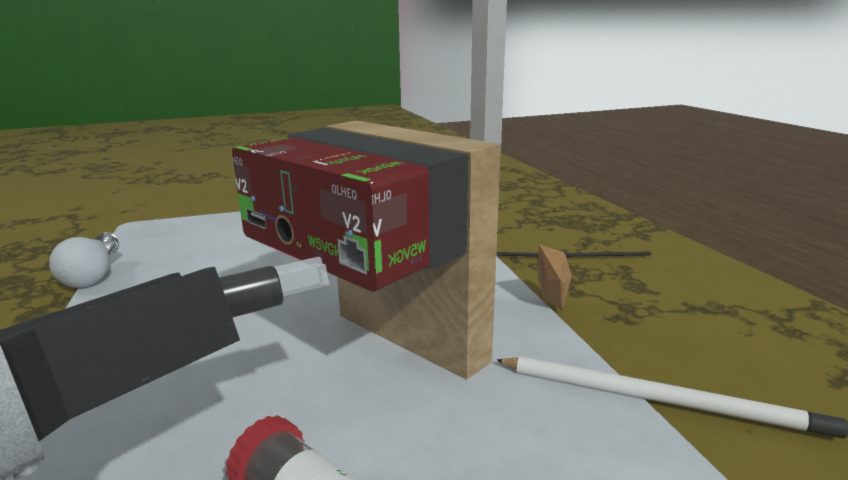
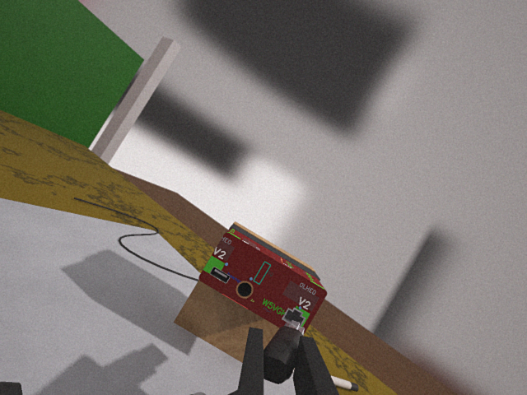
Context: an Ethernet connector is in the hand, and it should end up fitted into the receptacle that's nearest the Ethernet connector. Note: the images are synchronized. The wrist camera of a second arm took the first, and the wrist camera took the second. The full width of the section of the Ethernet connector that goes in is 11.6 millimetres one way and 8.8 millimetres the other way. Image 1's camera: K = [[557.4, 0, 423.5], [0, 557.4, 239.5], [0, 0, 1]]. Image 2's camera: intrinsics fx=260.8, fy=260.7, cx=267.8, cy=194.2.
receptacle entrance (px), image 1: (352, 256)
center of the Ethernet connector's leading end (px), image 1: (322, 273)
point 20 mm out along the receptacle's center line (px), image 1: (303, 276)
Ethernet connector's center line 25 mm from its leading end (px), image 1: (243, 292)
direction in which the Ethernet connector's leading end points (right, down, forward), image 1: [0.88, -0.21, 0.43]
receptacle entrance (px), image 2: (293, 318)
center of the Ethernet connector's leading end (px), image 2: (294, 330)
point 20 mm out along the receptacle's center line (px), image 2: (297, 333)
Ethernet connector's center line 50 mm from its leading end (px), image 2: (275, 365)
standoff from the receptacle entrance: 12.5 mm
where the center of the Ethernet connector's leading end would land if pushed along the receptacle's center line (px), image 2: (292, 321)
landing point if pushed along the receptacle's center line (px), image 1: (352, 261)

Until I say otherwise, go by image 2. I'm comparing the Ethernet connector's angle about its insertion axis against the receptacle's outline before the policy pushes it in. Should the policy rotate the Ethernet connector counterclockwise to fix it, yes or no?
No.

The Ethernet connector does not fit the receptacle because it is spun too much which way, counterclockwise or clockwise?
counterclockwise

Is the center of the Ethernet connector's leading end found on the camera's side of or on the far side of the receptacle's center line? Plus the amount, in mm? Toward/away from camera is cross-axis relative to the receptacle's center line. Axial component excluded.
far side, 1.3 mm

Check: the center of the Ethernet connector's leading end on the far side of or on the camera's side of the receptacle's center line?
far side

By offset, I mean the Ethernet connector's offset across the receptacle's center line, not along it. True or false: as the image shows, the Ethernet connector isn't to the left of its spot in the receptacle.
False

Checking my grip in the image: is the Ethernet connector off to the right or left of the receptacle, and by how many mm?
Left, 1.4 mm

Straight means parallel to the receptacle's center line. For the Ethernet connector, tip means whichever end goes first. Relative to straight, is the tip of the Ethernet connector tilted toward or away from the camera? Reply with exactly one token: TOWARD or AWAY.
AWAY

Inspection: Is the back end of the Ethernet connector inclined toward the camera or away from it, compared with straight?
The back end is inclined 13° toward the camera.

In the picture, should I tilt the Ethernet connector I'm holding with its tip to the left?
Yes

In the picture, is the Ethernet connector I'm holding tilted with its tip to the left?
No

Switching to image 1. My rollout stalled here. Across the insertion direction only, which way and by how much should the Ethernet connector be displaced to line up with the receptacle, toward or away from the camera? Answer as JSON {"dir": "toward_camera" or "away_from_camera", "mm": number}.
{"dir": "toward_camera", "mm": 1.0}

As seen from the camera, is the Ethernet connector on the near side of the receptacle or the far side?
far
